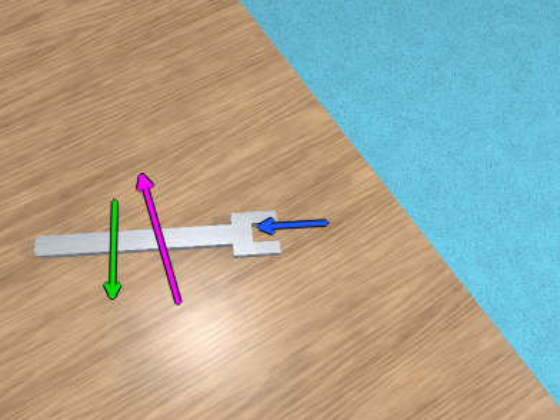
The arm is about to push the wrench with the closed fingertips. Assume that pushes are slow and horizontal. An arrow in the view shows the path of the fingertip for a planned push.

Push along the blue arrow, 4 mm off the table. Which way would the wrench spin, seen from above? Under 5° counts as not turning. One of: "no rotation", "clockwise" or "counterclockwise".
no rotation
